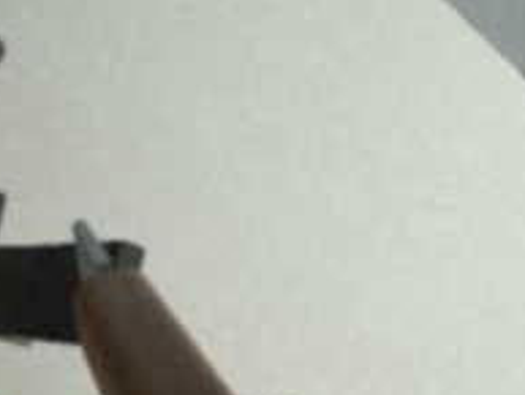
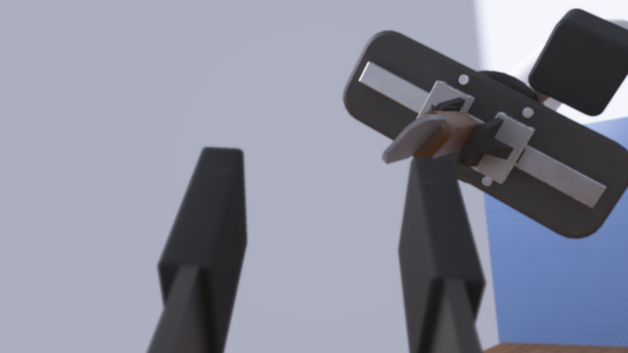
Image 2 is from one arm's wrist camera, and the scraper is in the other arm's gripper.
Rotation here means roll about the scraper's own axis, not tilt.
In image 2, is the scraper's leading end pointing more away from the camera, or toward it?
Toward

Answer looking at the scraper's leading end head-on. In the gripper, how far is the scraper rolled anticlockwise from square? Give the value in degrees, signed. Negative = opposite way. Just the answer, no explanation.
-14
